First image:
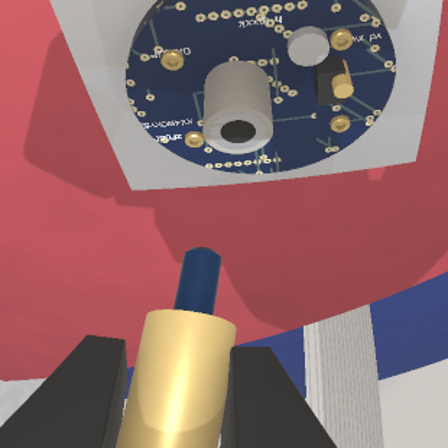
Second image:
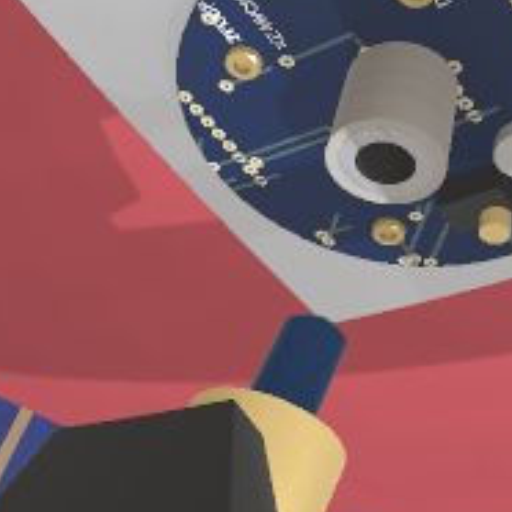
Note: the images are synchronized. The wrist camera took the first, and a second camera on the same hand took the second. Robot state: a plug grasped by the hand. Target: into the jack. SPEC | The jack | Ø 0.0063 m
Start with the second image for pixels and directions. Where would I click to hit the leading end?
(317, 329)
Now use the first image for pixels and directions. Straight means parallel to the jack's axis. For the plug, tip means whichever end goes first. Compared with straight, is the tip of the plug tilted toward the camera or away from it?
The tip is tilted 4.4° toward the camera.
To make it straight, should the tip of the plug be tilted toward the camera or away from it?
The tip should be tilted 4.4° away from the camera.
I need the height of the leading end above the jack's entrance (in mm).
24.2 mm
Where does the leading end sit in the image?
(203, 252)
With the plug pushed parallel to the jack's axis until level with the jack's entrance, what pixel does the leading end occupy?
(208, 129)
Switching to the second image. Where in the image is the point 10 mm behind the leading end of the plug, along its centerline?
(271, 426)
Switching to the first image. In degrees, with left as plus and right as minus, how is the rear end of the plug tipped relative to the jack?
+6.2°
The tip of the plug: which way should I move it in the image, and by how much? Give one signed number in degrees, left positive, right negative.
6.2°
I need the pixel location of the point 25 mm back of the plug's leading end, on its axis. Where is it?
(172, 421)
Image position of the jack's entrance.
(238, 131)
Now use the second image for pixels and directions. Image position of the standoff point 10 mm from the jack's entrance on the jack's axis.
(368, 238)
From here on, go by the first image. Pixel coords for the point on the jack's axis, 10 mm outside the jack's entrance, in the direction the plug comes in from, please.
(238, 177)
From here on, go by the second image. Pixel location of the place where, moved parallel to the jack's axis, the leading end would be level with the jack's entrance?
(370, 126)
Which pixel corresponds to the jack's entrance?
(385, 163)
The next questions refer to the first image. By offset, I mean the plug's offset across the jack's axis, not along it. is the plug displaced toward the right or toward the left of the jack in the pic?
toward the left
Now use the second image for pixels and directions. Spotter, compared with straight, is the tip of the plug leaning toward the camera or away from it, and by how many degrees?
Away from the camera, 2.8°
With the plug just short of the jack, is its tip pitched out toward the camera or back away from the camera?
Back away from the camera
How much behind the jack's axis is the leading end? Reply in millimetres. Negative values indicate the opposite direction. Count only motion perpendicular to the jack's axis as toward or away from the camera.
-4.7
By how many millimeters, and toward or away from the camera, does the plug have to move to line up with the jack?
4.7 mm away from the camera.
